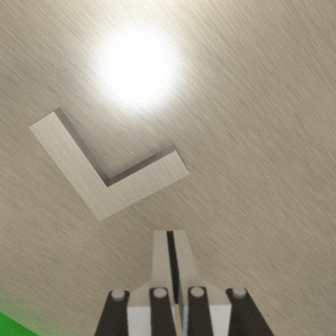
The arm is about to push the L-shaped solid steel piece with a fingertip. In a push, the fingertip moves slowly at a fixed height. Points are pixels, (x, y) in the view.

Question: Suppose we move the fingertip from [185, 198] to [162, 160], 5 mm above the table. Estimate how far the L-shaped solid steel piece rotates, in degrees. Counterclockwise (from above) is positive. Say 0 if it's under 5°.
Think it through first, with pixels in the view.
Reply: In the view, it goes mostly up.
The center of mass is at [107, 170].
The push's line passes right of the center of mass.
Pushing up, right of the center of mass, turns it counterclockwise.
Answer: 19
